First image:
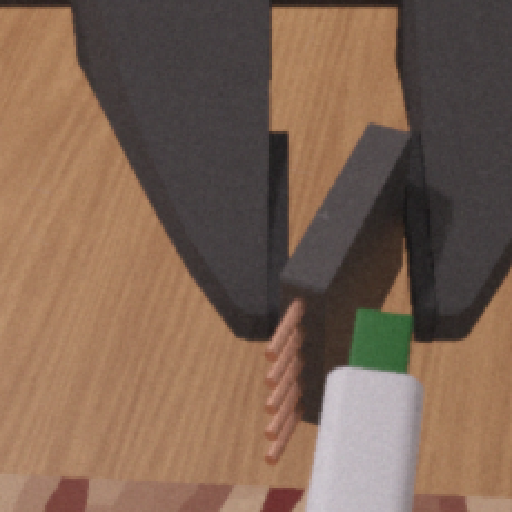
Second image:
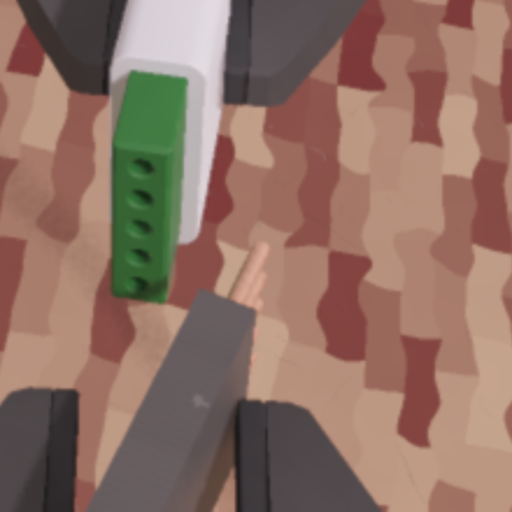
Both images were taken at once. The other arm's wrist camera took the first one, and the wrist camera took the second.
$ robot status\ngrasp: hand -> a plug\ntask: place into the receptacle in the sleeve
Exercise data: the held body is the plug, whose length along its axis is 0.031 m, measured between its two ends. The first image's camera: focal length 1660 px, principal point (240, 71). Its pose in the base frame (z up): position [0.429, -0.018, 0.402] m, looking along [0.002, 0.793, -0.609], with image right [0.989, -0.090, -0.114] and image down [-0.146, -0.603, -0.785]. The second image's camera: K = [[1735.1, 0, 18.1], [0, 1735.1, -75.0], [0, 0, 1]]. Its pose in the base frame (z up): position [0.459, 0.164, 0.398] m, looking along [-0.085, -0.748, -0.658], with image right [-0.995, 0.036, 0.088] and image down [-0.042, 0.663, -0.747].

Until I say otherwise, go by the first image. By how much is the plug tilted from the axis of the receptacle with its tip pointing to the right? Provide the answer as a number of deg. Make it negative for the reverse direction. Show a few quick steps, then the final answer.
Tip at (270, 410)
30 mm back along its center line: (383, 202)
If it were straight, that would be at (314, 185)
The difference has a component of 70.6 px to the right
At about 9.73 px/mm, that's 70.6 / 9.73 = 7.3 mm
Its back end leans asin(7.3 / 30) = 14° that way, so its tip points to the left
Answer: -14

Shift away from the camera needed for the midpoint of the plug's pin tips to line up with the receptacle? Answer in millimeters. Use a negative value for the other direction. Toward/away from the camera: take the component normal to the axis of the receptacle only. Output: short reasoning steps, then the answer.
The first image: tip at (270, 410), receptacle at (379, 382)
The second image: tip at (255, 302), receptacle at (139, 229)
Let g be the gap along the axis, d the offset away from the first image's camera, and s the offset to the right in the first image
s ≈ -9.0 mm
In the first image it looks -3.8 mm out along the axis: 0.76 g - 0.65 d - 0.03 s = -3.8
In the second image it looks 3.5 mm out along the axis: 0.77 g + 0.63 d + 0.12 s = 3.5
Solving: g = 0.4 mm, d = 6.8 mm
Answer: -6.8

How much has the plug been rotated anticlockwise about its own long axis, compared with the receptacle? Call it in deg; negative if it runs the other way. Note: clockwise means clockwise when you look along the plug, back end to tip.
-1

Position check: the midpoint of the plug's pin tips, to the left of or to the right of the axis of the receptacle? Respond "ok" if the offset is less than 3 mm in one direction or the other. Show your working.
Tip at (270, 410), receptacle at (379, 382)
Gap along the axis ≈ 0.5 mm
Pushed straight in, it lands at (270, 414)
Its miss has a component of 103.1 px to the left
Scale that way ≈ 11.43 px/mm
Offset = 103.1 / 11.43 = 9.0 mm
Answer: Left
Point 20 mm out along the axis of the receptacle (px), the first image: (400, 222)
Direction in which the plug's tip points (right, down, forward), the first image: [-0.40, 0.56, -0.72]
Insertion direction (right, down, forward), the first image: [-0.16, 0.62, -0.77]
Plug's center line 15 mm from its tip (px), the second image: (182, 452)
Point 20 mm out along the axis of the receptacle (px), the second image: (91, 446)
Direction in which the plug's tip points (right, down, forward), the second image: [0.45, -0.59, 0.67]
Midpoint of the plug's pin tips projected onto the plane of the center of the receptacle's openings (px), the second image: (255, 297)

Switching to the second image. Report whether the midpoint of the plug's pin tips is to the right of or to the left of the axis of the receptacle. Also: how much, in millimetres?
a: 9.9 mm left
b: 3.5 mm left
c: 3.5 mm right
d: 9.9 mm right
d

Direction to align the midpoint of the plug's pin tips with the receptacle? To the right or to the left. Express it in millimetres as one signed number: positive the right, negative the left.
-9.9

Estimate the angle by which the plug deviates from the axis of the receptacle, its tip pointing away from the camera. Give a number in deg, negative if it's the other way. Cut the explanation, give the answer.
-2

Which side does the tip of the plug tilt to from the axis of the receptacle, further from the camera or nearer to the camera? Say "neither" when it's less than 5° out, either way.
neither
